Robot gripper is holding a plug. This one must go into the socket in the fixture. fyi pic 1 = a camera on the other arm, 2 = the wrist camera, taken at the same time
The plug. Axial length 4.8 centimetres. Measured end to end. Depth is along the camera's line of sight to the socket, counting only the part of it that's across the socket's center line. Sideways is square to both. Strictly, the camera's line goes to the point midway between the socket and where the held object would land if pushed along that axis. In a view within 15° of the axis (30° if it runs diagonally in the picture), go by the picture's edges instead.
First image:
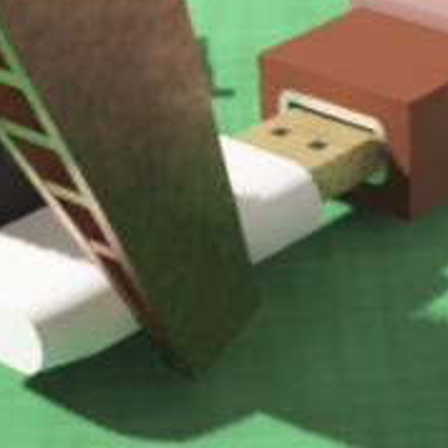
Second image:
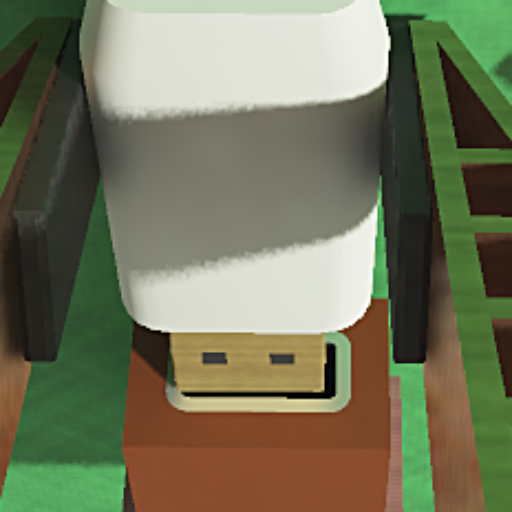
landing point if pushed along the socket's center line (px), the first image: (337, 138)
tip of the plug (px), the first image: (336, 139)
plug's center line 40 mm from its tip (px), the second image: (235, 54)
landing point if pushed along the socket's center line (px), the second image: (250, 369)
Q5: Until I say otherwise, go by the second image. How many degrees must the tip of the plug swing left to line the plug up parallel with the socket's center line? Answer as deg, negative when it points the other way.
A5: 0
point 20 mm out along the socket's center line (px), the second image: (252, 235)
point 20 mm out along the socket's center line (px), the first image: (199, 206)
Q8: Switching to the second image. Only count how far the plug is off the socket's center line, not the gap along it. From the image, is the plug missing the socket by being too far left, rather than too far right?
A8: Yes
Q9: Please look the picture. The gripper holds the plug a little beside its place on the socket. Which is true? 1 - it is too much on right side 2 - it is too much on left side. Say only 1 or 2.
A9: 2
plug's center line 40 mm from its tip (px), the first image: (47, 289)
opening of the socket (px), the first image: (332, 136)
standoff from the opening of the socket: 0.2 mm
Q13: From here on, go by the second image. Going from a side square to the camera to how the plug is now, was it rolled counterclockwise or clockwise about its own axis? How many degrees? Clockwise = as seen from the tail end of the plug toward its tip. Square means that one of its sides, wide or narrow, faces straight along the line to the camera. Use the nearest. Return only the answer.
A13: clockwise, 4°
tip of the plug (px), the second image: (250, 367)
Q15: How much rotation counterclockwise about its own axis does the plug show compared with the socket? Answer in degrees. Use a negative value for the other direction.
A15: 1
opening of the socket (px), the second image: (259, 369)
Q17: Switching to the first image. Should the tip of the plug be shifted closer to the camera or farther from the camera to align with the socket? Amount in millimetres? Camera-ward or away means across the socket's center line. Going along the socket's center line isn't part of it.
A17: farther, 0.5 mm
